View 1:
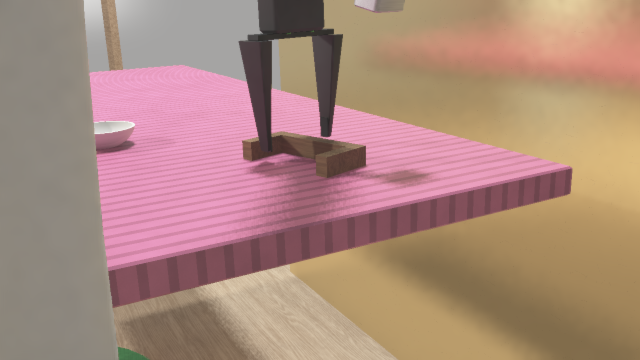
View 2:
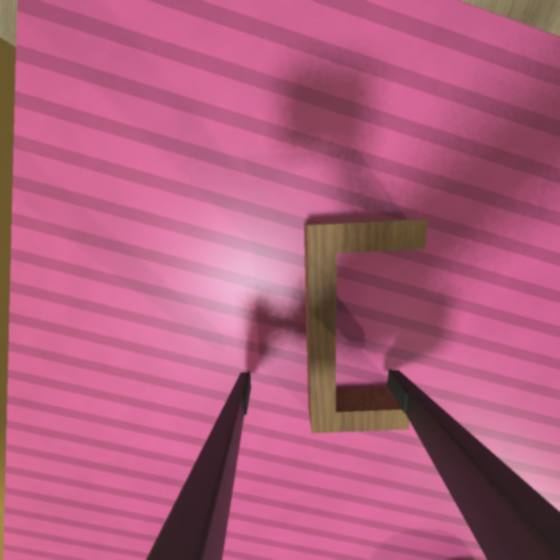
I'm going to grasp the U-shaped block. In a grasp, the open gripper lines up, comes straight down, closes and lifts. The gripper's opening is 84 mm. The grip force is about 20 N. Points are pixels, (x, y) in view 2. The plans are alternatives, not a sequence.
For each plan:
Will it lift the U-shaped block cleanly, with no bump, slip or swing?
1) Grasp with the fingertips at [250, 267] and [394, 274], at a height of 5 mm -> Yes.
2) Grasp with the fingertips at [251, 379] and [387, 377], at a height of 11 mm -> Yes.
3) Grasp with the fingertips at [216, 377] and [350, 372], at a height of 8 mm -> Yes.
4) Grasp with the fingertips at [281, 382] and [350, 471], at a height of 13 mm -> No.
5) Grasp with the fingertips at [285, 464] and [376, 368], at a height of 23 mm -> No.
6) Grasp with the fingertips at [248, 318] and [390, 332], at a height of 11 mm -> Yes.
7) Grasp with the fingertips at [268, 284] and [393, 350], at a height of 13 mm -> Yes.
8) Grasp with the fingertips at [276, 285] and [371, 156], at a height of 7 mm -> No.
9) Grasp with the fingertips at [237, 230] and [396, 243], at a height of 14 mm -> No.
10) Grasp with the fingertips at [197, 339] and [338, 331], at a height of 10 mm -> Yes.
